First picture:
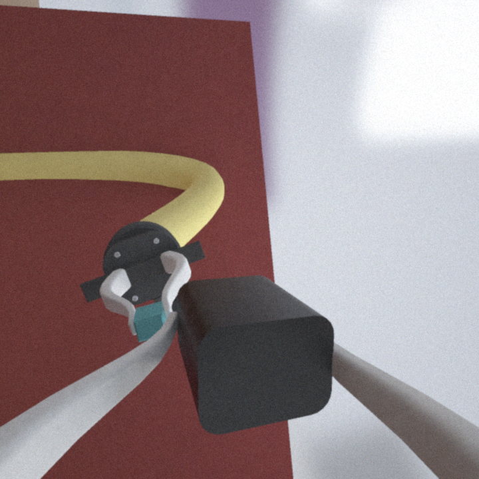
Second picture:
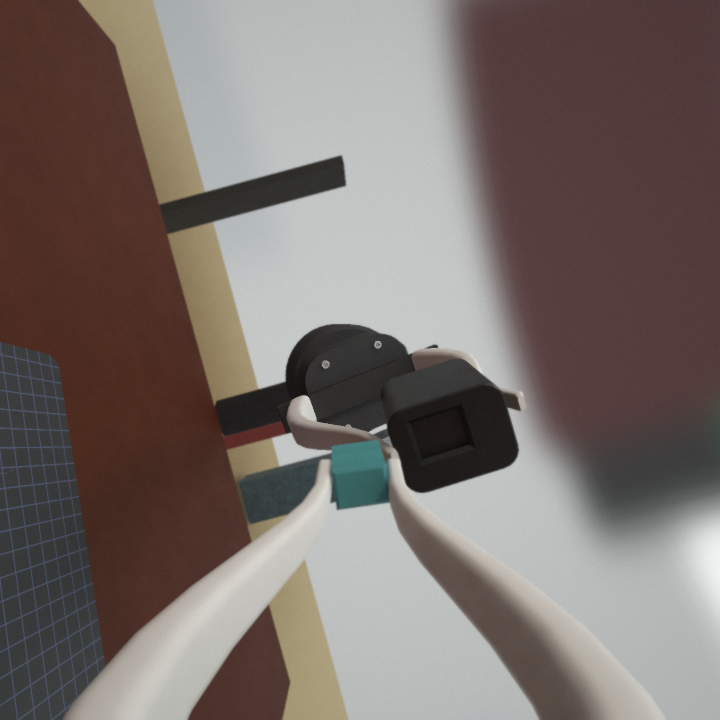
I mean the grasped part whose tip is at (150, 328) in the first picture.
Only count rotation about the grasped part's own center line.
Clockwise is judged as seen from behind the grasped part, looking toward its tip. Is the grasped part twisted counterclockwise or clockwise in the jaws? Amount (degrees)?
7 degrees counterclockwise
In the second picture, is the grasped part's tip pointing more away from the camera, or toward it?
away
